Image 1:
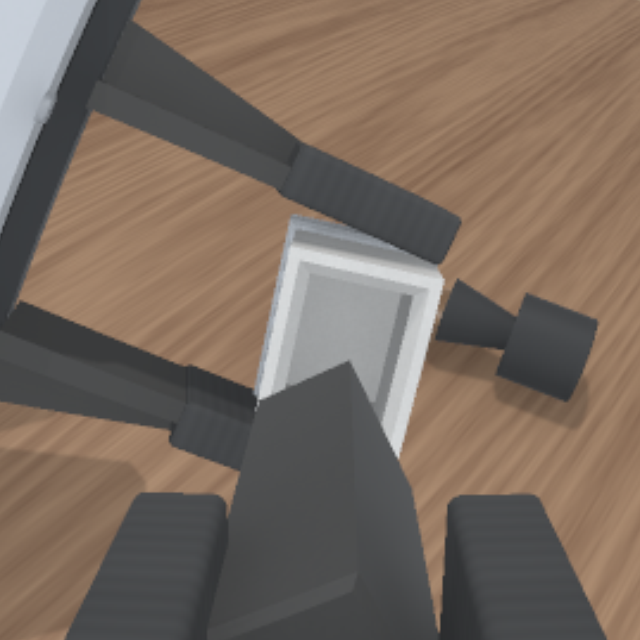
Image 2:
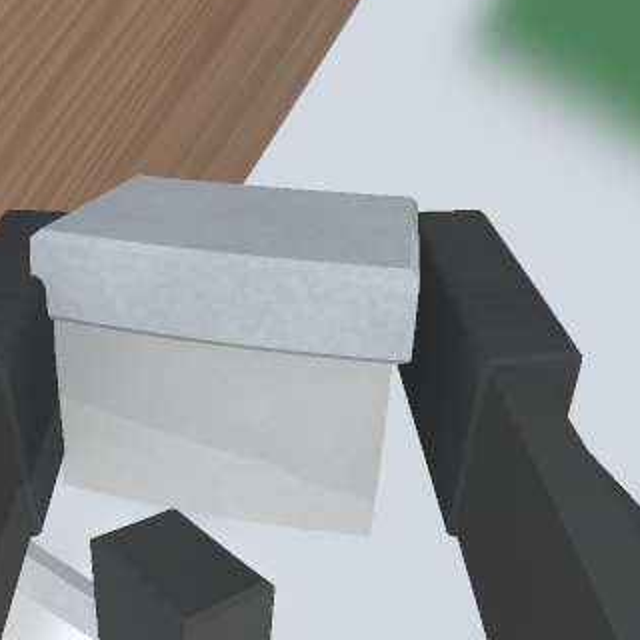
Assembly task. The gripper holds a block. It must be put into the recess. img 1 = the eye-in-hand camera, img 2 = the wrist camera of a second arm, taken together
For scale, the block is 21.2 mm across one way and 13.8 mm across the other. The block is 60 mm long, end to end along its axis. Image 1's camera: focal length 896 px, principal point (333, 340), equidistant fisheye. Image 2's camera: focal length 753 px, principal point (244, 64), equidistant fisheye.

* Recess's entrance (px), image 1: (345, 359)
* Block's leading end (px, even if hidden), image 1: (336, 443)
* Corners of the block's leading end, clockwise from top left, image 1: (268, 401), (346, 366), (403, 483), (327, 515)
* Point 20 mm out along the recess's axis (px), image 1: (346, 399)
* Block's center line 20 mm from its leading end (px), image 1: (336, 503)
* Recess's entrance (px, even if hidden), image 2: (237, 453)
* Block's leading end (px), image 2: (178, 559)
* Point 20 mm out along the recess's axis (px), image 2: (232, 577)
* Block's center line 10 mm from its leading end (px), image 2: (179, 610)
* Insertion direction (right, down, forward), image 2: [0.04, -1.00, -0.07]
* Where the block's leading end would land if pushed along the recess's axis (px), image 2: (178, 443)
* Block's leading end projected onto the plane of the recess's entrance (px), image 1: (337, 401)
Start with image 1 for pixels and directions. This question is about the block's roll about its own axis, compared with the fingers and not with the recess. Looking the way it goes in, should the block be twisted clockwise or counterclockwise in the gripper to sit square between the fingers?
It should be twisted clockwise in the gripper.
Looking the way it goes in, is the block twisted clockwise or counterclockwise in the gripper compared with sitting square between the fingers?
It's twisted counterclockwise in the gripper.
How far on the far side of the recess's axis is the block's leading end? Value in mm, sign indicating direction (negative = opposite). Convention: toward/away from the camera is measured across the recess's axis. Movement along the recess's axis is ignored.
+6.9
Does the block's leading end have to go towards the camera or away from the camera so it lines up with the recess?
Towards
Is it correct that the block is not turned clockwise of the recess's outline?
Yes
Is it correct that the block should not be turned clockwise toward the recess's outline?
No
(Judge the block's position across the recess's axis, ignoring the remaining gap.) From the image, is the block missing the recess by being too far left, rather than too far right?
Yes
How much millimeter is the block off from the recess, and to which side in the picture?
1.3 mm to the left
